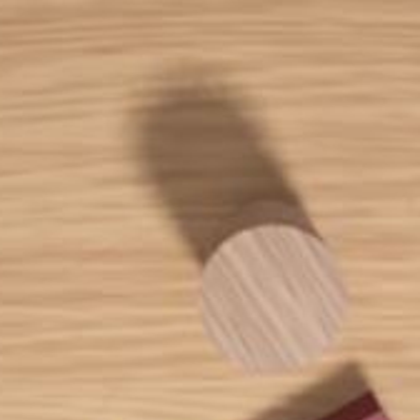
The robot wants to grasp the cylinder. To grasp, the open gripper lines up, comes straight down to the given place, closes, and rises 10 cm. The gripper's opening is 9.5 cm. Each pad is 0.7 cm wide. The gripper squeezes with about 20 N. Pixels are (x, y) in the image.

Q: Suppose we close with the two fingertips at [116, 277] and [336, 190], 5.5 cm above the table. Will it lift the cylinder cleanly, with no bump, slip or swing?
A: No
